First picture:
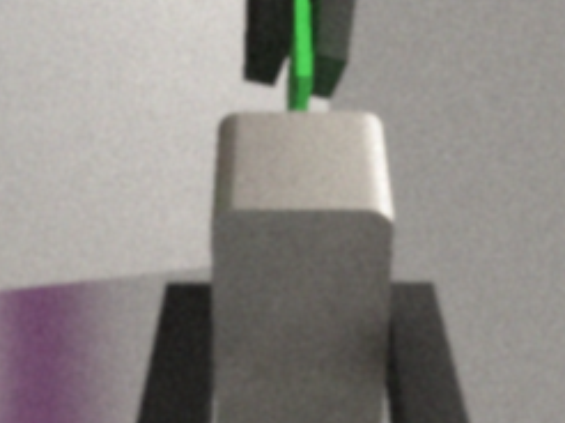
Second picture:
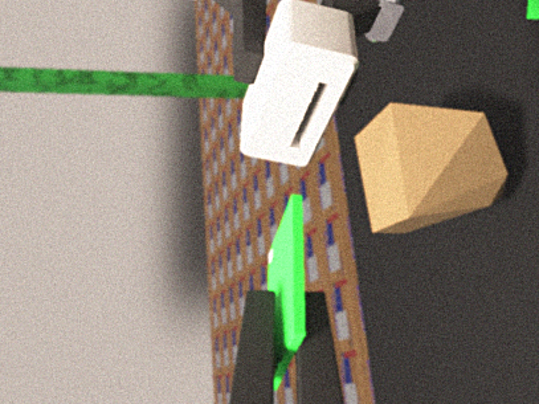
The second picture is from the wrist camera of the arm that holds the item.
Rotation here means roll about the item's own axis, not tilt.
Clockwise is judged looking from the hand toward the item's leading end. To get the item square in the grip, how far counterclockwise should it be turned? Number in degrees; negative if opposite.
12
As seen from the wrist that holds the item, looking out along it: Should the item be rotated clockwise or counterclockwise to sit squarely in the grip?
Counterclockwise
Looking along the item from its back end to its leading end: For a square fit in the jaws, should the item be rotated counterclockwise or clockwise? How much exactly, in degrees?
Counterclockwise, 12 deg
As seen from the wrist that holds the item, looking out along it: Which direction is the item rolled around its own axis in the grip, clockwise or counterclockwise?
Clockwise
